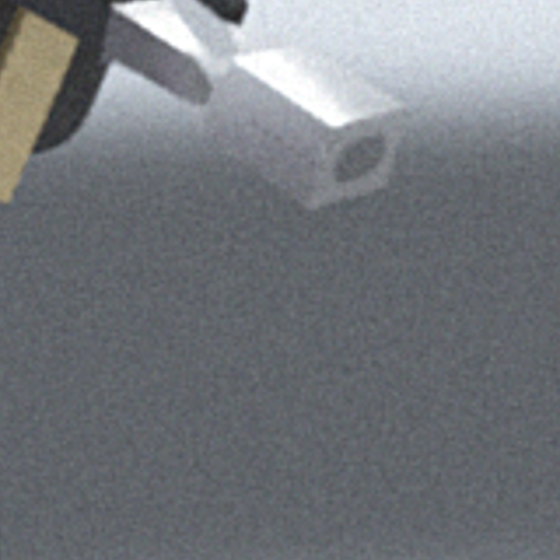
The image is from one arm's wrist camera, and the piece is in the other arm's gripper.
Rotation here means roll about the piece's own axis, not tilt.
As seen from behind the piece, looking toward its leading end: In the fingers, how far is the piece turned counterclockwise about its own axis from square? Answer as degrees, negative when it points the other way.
-16
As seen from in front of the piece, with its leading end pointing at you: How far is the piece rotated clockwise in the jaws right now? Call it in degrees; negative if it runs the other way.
-16
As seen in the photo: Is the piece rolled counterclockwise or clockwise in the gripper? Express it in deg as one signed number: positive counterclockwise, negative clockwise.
16
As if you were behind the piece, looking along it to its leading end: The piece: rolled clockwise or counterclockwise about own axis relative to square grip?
clockwise
